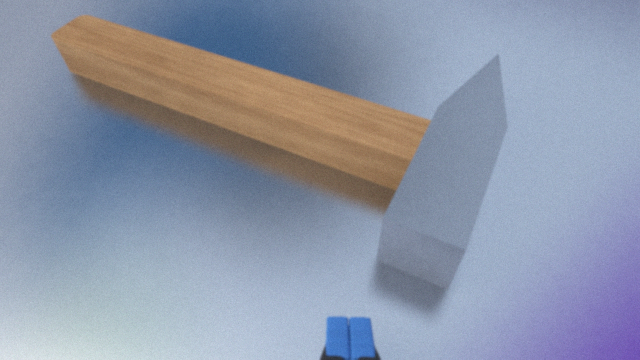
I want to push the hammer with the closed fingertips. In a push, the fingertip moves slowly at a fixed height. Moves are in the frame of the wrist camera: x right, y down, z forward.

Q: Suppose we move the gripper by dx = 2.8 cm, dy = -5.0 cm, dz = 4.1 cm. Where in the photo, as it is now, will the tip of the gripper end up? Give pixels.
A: [408, 185]

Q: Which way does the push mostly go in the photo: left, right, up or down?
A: up

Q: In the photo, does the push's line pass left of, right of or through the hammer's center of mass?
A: Through it

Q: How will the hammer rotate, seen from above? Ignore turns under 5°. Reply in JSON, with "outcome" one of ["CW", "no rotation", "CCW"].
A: {"outcome": "no rotation"}
